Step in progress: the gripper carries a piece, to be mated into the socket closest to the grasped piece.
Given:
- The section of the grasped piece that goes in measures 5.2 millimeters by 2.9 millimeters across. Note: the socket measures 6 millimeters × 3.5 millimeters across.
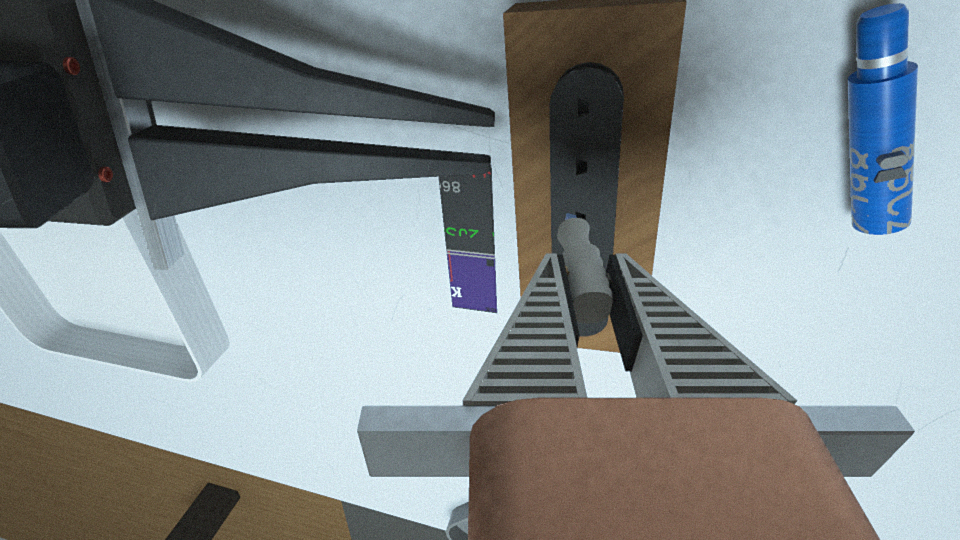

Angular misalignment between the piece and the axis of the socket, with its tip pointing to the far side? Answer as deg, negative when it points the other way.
-2
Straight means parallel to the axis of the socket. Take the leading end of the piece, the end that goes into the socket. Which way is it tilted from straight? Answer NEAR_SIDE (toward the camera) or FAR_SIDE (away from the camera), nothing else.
NEAR_SIDE
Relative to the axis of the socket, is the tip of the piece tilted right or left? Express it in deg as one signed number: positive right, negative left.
-15
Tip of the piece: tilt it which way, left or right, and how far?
15° to the right
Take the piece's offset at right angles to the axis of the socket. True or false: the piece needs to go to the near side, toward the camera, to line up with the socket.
True
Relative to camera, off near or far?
Far
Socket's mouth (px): (581, 167)
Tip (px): (570, 219)
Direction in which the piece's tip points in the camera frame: [0.00, -0.64, 0.77]
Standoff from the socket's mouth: 30 mm
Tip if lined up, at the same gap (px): (571, 208)
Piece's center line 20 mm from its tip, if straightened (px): (561, 256)
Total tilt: 15 degrees
